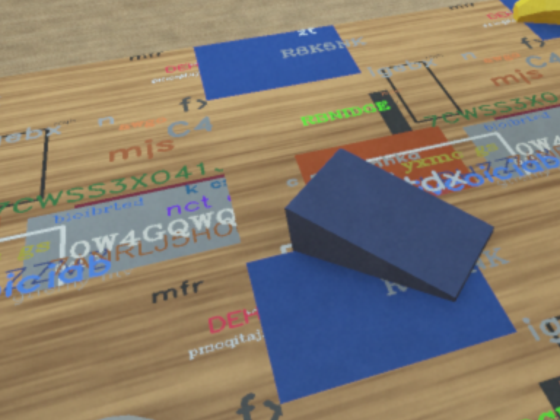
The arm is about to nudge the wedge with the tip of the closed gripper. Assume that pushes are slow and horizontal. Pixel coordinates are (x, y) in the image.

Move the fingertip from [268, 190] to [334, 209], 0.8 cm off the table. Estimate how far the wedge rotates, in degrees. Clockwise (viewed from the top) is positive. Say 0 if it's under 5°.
0
